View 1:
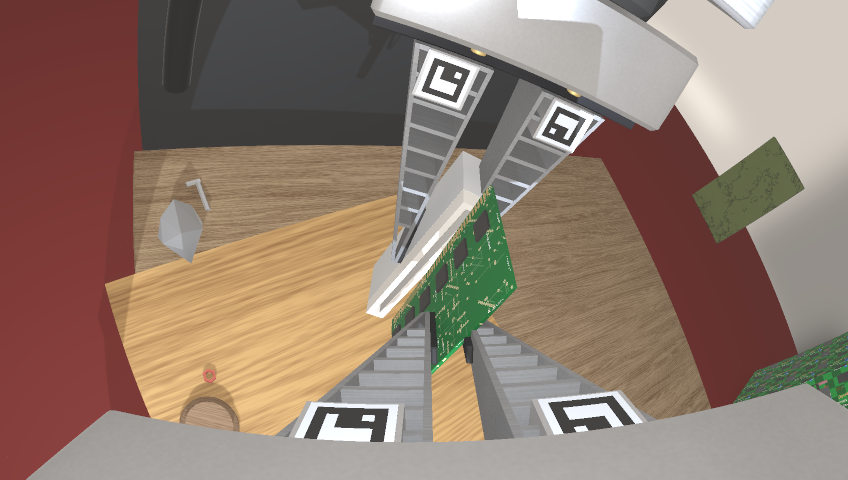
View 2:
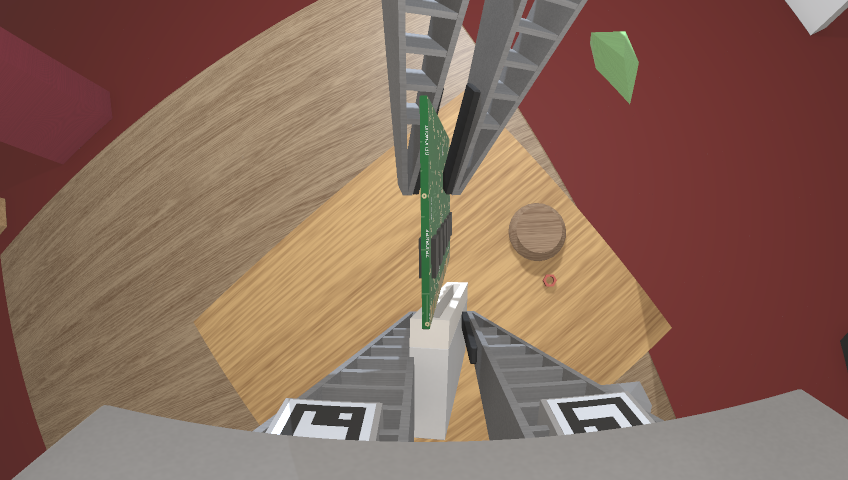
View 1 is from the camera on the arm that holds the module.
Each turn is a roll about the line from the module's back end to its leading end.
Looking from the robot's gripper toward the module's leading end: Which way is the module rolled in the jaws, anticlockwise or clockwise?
Clockwise
